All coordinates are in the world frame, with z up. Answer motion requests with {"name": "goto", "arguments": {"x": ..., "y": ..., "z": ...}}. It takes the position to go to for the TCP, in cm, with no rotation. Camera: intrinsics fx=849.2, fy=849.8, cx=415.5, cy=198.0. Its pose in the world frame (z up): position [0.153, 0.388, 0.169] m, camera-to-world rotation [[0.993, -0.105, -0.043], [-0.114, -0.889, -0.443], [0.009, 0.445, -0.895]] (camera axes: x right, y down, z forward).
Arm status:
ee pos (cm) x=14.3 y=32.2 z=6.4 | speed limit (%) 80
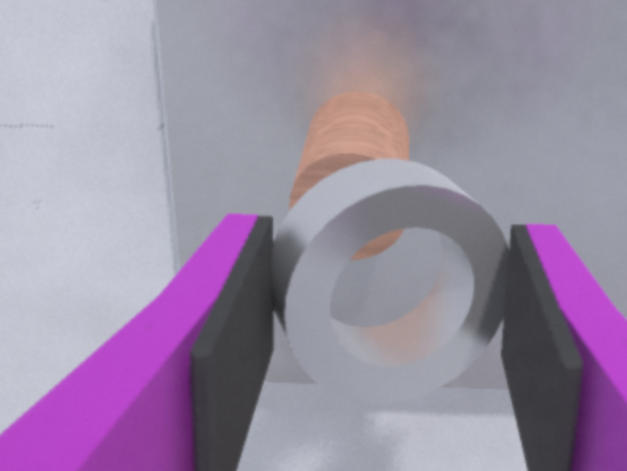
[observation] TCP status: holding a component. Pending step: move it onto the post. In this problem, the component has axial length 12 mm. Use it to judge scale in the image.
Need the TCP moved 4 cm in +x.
{"name": "goto", "arguments": {"x": 18.3, "y": 32.2, "z": 6.4}}
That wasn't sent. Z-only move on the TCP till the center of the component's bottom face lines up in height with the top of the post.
{"name": "goto", "arguments": {"x": 14.3, "y": 32.2, "z": 4.7}}
